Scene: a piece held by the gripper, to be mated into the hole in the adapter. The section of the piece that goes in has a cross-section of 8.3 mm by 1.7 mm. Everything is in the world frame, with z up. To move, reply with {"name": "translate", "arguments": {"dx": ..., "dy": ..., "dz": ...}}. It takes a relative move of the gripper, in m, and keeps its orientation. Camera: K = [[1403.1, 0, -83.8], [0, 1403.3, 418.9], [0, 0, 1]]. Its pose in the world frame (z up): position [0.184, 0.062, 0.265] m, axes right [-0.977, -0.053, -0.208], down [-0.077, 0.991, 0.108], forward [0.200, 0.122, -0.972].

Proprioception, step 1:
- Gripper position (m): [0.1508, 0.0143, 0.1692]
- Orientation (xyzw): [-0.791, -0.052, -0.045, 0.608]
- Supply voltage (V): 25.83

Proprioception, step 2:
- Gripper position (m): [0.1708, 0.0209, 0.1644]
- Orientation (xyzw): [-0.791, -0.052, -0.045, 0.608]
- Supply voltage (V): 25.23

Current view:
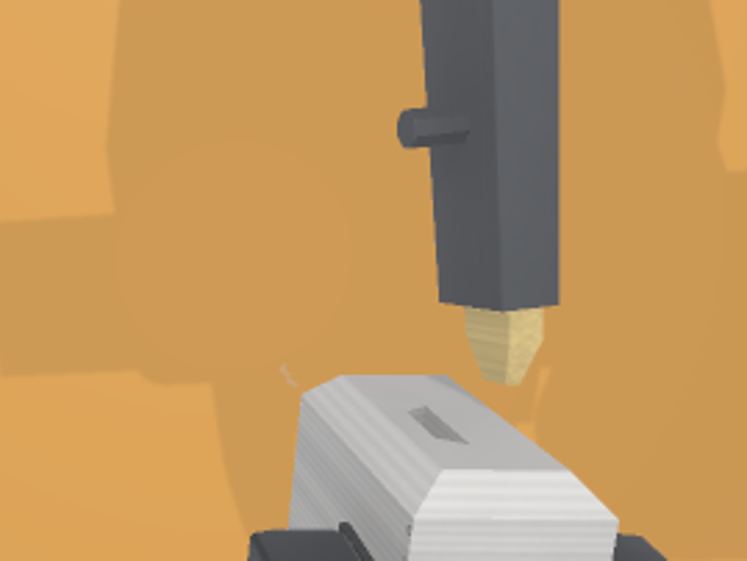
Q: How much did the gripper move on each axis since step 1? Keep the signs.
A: [0.0200, 0.0066, -0.0048]
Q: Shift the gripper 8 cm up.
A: {"name": "translate", "arguments": {"dx": 0.0000, "dy": 0.0000, "dz": 0.0800}}
